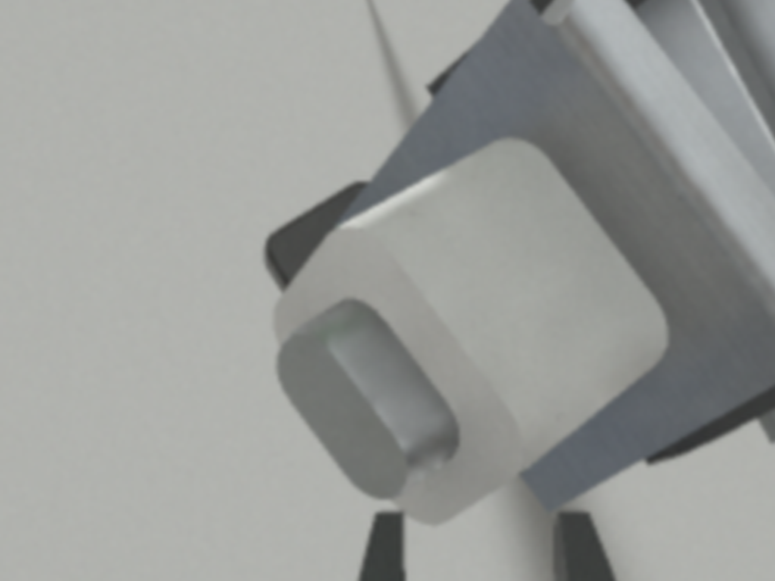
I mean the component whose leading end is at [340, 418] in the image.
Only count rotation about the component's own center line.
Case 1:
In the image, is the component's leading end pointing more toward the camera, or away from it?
toward

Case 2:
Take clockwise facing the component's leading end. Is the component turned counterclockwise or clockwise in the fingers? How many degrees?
counterclockwise, 9.4 degrees

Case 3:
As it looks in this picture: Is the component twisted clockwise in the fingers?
no

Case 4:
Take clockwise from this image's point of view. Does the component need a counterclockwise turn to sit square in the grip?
no

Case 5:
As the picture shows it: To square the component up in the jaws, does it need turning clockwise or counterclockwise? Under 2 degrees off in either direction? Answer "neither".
clockwise
